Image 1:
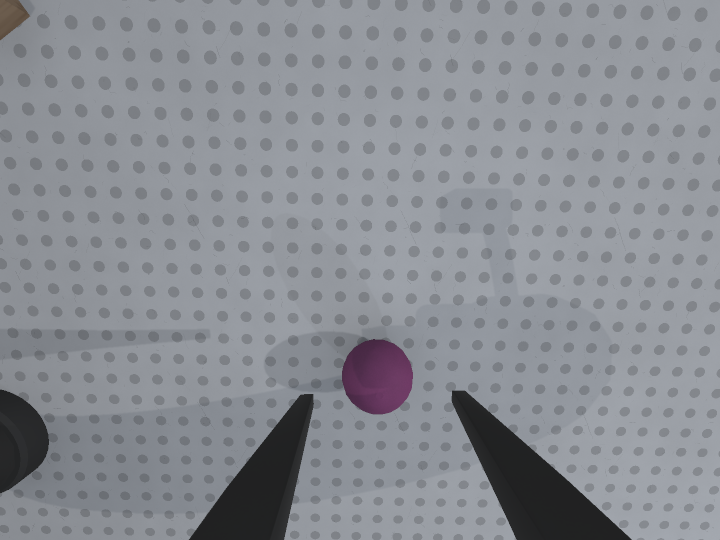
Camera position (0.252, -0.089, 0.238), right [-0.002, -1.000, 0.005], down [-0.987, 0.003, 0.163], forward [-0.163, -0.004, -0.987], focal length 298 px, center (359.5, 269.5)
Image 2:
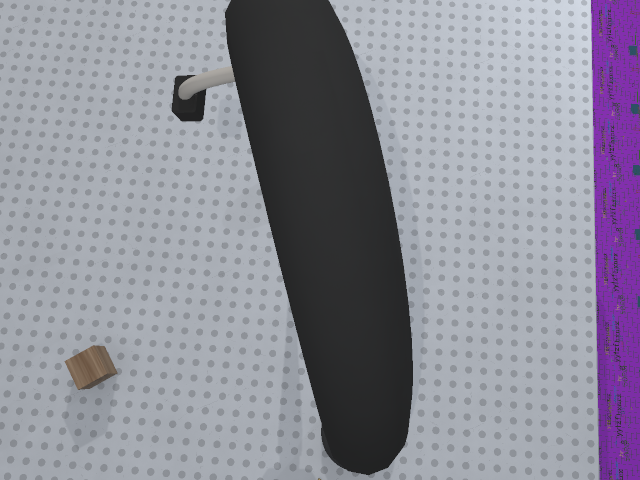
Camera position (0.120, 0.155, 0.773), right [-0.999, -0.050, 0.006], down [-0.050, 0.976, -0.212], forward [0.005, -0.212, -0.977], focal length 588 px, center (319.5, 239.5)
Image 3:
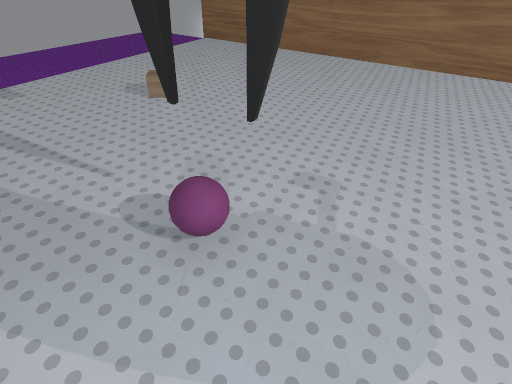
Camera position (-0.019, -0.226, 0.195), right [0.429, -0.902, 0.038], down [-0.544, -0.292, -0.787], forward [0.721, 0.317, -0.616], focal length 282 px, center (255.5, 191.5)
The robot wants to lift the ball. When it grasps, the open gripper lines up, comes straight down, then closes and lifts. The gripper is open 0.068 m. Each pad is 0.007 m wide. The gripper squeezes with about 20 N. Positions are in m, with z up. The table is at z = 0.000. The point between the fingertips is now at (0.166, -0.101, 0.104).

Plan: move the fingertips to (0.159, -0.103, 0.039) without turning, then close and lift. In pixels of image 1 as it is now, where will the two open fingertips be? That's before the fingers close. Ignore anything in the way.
(330, 354) and (425, 352)

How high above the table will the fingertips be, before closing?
0.039 m

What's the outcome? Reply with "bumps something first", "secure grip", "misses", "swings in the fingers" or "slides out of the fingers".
slides out of the fingers
